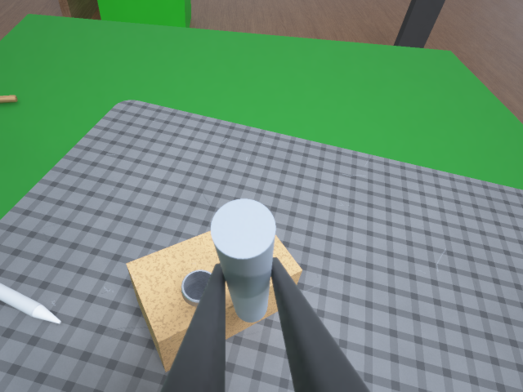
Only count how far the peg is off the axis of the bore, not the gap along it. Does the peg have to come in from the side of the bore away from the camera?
No
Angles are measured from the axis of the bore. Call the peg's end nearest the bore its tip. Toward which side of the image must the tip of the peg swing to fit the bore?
Left
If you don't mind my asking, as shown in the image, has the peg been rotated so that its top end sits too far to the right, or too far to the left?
Its top end sits 6° too far to the left.
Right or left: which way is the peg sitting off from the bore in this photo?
right
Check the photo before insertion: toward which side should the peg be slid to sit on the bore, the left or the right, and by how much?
The left, 26.6 mm
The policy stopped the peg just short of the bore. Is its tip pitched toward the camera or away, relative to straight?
Its tip is pitched away from the camera.
